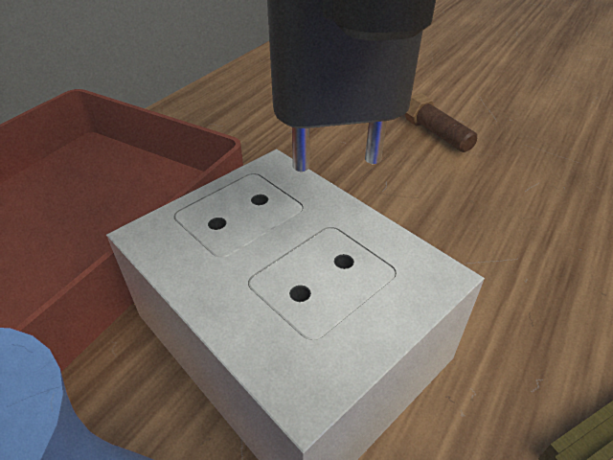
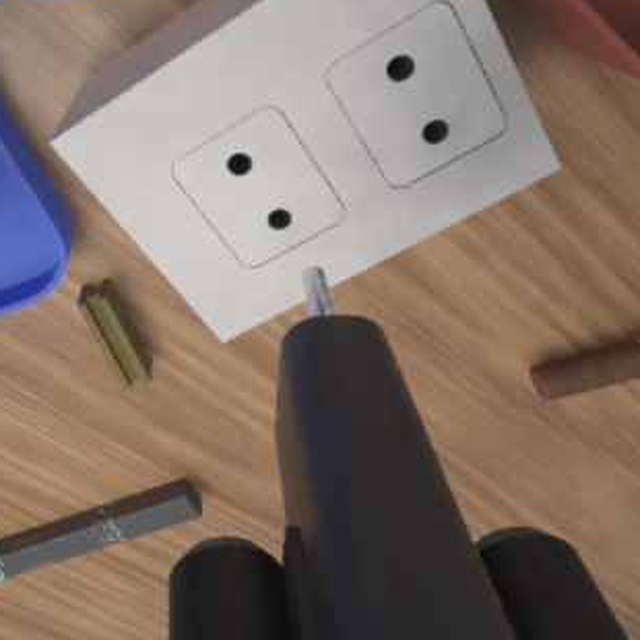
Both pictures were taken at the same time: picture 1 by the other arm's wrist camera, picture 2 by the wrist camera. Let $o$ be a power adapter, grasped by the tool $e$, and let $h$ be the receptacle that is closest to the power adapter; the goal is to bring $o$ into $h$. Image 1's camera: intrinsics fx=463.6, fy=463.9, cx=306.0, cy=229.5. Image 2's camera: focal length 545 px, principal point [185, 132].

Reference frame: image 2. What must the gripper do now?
Roll the power adapter 33° counterclockwise, as seen from its back end. Shift the power adapter 2.9 mm left and 4.9 mm towards the camera. Then guide it straight in.
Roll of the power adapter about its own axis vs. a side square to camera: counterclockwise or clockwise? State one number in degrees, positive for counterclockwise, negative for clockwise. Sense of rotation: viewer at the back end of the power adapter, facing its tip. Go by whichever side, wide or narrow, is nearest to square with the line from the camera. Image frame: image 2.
-15
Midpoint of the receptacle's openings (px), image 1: [322, 276]
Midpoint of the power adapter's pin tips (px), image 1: [337, 164]
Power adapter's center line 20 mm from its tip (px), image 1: [341, 93]
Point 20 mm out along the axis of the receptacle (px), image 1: [324, 229]
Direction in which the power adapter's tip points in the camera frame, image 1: [0.00, 0.71, 0.70]
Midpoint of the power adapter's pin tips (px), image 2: [308, 315]
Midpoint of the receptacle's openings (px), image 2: [260, 192]
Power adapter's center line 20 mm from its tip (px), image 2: [332, 408]
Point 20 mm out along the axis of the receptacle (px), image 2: [272, 239]
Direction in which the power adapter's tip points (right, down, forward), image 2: [0.03, -0.40, 0.92]
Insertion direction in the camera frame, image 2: [0.00, -0.40, 0.92]
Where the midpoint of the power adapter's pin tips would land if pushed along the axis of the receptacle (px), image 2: [276, 205]
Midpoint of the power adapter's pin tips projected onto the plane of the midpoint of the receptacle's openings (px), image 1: [332, 265]
